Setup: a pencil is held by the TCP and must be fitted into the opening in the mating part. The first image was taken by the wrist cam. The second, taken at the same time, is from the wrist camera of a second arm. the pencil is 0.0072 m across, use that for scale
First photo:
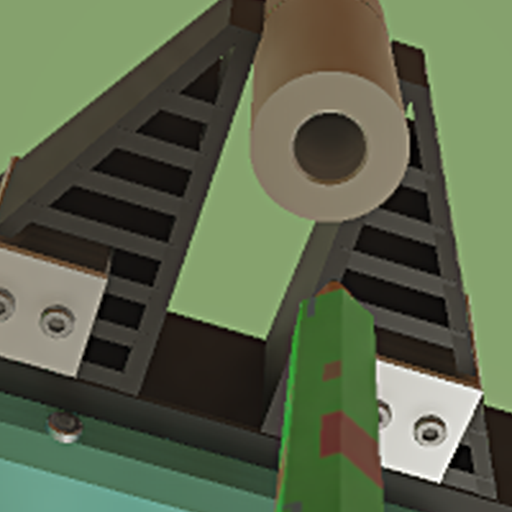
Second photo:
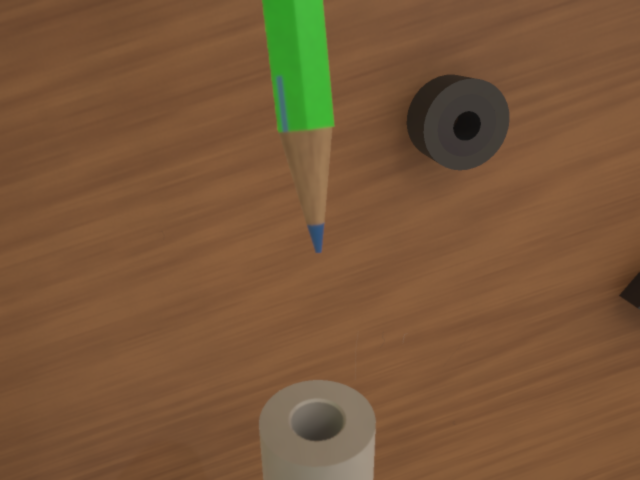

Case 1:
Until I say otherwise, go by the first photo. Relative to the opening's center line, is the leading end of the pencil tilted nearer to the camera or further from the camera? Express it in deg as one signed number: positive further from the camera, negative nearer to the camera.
10
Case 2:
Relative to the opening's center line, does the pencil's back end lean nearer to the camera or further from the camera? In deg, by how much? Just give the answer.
nearer, 10°
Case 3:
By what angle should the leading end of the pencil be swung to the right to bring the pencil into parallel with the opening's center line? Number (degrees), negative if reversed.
-1
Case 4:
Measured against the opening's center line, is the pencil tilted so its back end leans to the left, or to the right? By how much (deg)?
left, 1°
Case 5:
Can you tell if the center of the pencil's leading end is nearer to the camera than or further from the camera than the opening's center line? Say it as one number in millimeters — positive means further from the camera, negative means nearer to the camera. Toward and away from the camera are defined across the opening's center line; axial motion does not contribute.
2.7
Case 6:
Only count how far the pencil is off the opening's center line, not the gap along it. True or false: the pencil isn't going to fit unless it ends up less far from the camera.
True
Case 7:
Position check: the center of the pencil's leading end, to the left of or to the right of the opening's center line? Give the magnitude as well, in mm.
left, 0.5 mm
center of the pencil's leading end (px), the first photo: (334, 282)
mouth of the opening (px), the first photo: (329, 148)
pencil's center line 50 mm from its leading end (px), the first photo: (328, 485)
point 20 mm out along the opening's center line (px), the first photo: (335, 218)
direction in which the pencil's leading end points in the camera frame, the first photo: [0.04, -0.22, 0.98]
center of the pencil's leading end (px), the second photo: (318, 252)
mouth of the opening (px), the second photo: (317, 418)
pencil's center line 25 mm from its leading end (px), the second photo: (295, 32)
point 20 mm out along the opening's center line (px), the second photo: (315, 304)
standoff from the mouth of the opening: 29.0 mm
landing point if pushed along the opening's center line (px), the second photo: (321, 432)
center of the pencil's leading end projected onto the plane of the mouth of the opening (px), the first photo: (326, 171)
